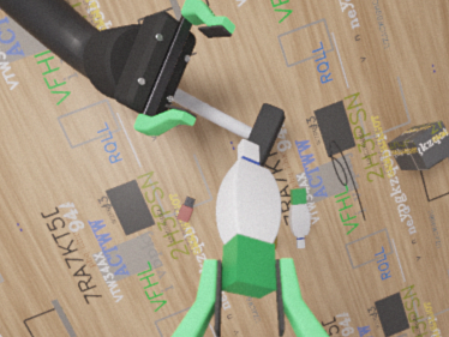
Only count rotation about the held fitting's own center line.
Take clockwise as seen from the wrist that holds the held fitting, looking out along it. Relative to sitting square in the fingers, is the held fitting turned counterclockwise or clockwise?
clockwise
